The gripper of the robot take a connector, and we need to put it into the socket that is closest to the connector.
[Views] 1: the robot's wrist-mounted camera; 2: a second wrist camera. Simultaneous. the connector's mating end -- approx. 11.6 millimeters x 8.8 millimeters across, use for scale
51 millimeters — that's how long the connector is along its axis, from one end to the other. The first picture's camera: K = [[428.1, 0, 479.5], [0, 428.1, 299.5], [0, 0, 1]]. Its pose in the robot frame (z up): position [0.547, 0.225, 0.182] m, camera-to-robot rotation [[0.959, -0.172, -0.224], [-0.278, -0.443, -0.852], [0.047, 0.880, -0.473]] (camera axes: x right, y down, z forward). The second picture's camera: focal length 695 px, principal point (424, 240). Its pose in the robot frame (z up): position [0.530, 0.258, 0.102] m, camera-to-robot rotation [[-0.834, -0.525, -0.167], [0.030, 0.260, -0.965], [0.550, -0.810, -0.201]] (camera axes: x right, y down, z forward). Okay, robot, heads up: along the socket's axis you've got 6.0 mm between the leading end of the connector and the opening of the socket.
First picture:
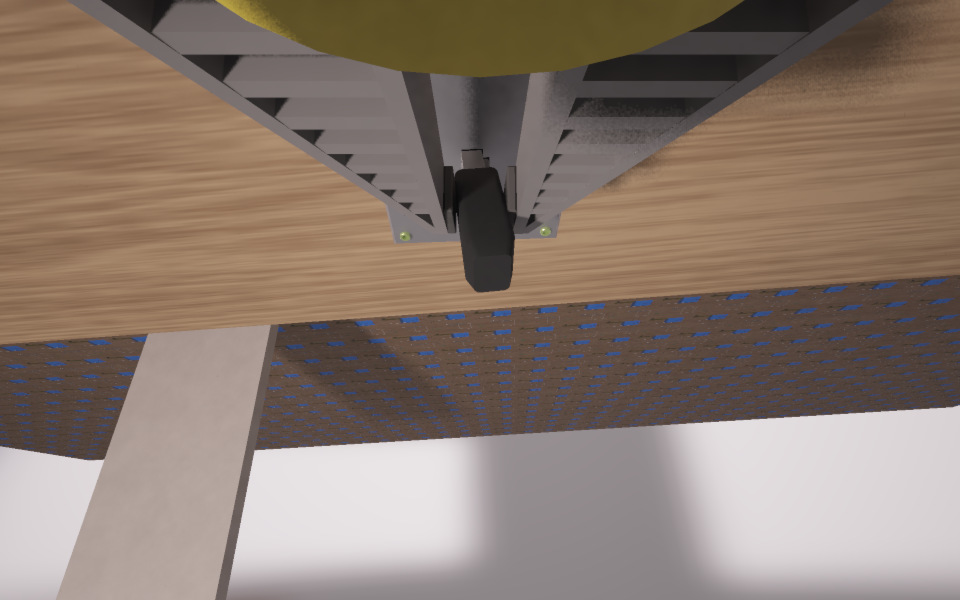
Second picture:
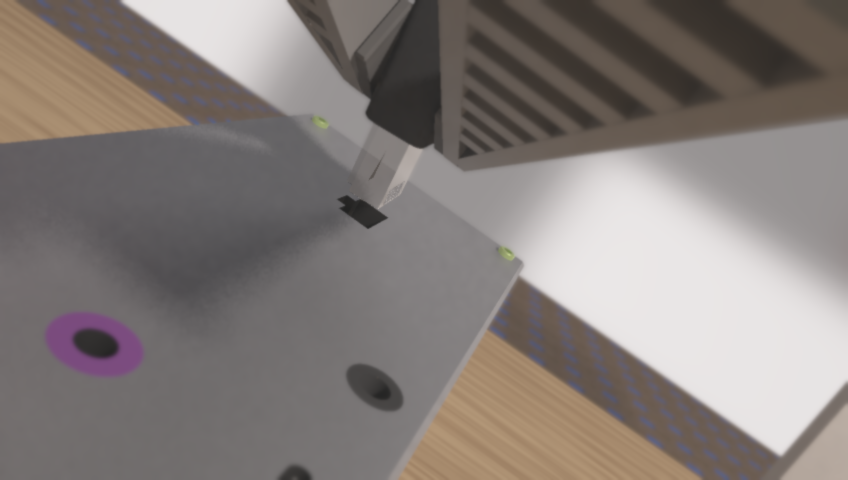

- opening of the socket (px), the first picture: (472, 164)
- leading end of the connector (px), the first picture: (471, 166)
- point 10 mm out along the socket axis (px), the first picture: (473, 183)
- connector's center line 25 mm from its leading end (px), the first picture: (480, 211)
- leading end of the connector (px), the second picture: (375, 193)
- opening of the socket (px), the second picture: (364, 213)
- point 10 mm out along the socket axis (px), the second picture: (389, 172)
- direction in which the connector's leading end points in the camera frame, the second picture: [-0.43, 0.80, 0.42]
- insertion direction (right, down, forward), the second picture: [-0.52, 0.79, 0.33]
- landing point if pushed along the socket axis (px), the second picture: (360, 218)
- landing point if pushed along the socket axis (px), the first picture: (470, 155)
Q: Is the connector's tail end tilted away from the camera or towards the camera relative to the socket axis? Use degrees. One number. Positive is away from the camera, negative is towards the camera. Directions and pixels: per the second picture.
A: -5
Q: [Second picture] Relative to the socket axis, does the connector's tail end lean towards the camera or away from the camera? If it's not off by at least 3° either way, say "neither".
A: towards
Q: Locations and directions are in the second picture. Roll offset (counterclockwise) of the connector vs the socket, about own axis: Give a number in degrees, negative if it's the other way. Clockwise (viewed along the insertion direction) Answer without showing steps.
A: 0
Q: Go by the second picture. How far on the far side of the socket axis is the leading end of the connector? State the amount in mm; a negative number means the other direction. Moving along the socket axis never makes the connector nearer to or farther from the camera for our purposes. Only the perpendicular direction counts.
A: -3.7
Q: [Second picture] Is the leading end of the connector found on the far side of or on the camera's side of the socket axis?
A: camera's side
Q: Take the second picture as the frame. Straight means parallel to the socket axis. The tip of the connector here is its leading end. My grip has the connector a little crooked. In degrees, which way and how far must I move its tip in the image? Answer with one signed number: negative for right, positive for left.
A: 5°
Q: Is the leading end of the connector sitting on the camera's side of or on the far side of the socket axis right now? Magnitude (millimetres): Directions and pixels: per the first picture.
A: 3.6 mm to the camera's side
